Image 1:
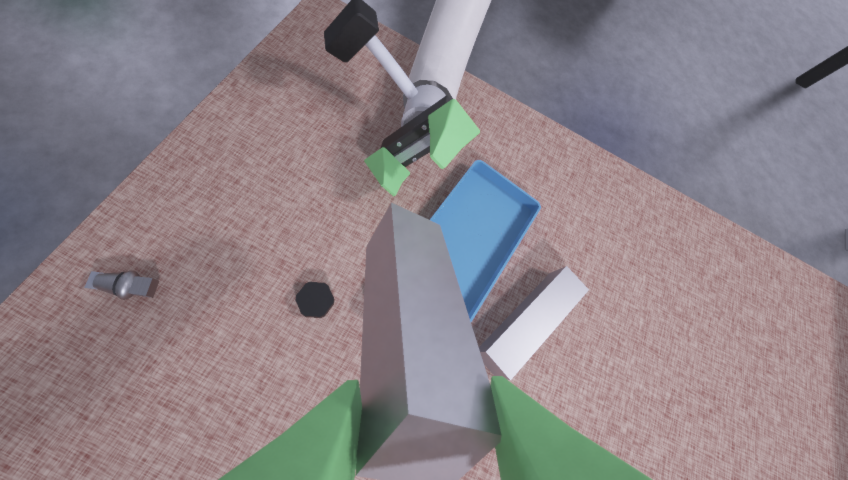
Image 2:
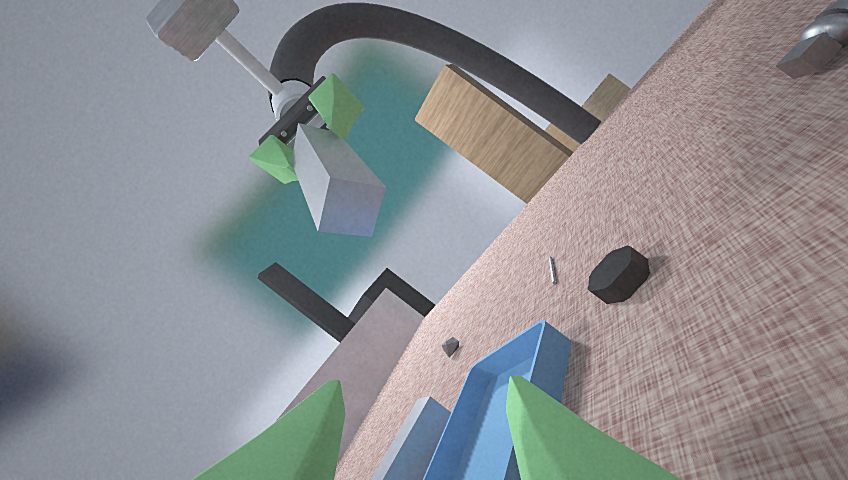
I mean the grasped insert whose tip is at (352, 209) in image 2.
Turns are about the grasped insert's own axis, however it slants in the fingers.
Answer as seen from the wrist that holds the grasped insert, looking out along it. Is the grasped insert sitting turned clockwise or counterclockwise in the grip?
Clockwise
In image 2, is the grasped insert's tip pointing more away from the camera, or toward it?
Toward
